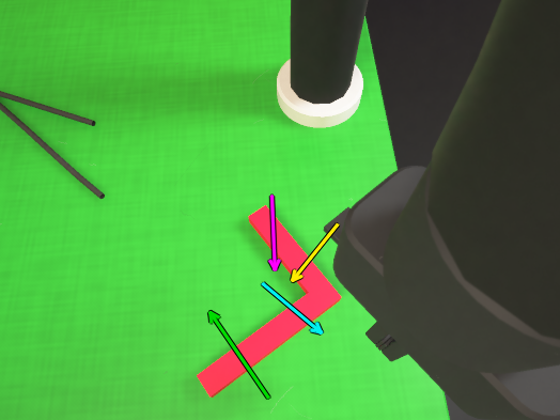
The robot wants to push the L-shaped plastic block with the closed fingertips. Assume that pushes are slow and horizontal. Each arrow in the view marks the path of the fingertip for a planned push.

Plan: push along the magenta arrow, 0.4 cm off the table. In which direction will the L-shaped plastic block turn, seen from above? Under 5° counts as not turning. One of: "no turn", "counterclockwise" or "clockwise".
counterclockwise
